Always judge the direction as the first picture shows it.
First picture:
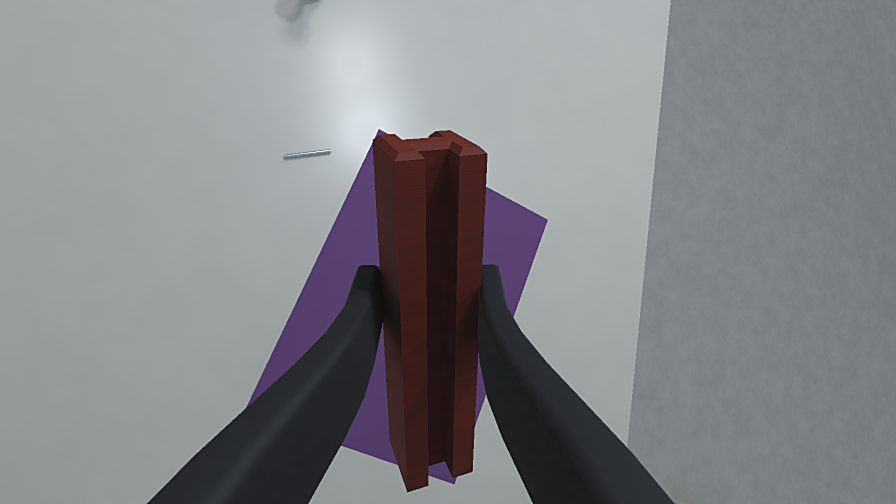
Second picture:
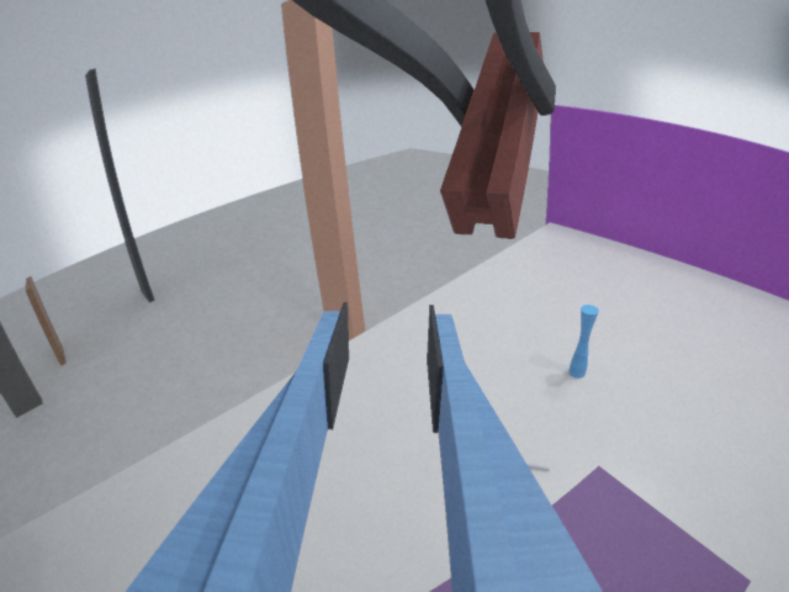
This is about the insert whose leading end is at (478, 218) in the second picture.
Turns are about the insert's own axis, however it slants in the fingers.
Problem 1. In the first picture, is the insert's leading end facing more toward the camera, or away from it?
away
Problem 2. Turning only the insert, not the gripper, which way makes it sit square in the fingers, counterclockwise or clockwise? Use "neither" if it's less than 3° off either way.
clockwise
